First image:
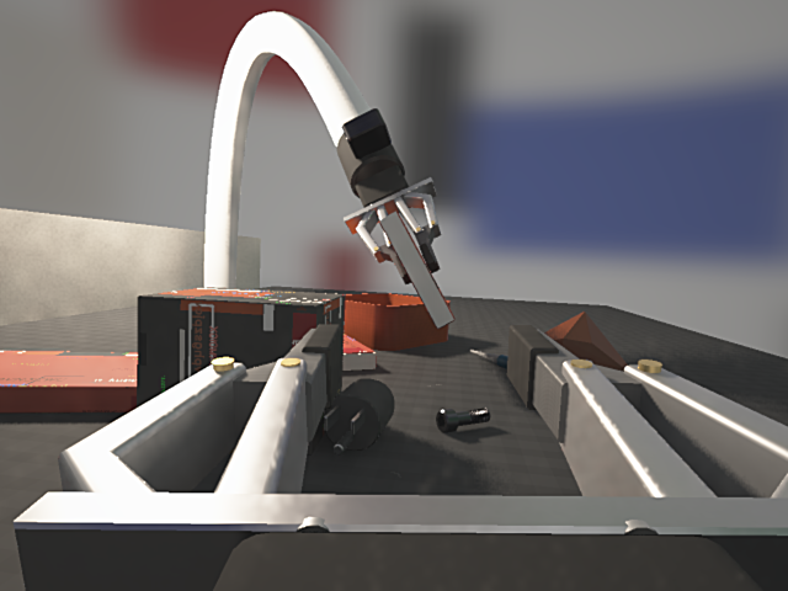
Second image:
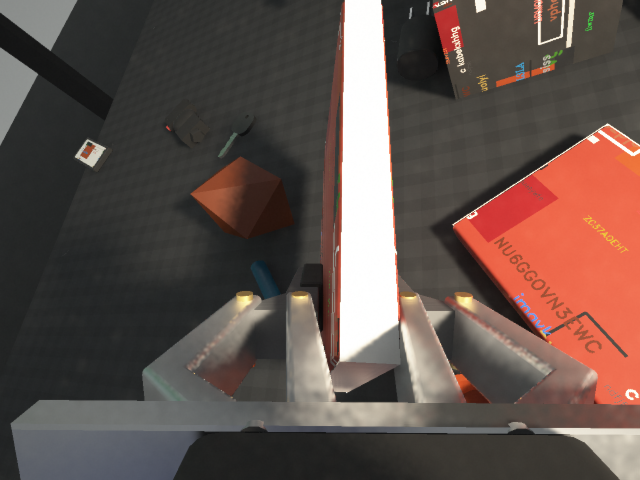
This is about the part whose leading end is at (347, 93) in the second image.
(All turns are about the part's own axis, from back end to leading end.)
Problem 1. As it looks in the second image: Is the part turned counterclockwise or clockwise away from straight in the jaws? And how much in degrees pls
clockwise, 4°

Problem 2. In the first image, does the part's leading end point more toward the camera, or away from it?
toward
